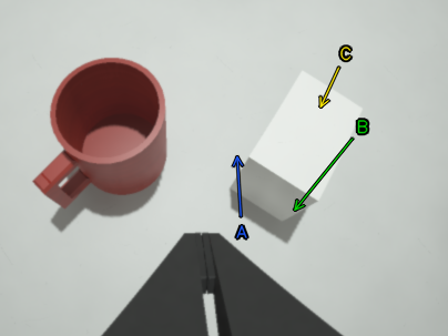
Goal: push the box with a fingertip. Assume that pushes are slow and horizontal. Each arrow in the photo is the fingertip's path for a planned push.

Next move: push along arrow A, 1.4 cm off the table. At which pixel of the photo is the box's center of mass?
(292, 151)

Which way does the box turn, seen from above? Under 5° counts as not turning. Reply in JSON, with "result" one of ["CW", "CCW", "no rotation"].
{"result": "CW"}
